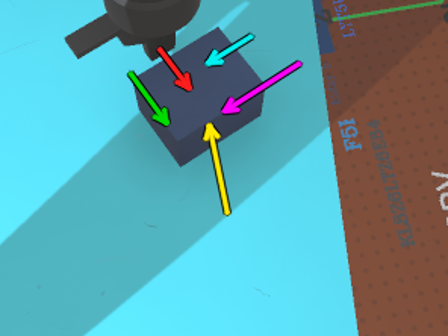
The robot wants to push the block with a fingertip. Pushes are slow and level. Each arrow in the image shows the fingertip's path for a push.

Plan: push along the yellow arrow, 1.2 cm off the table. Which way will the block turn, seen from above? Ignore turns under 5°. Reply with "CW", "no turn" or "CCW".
no turn
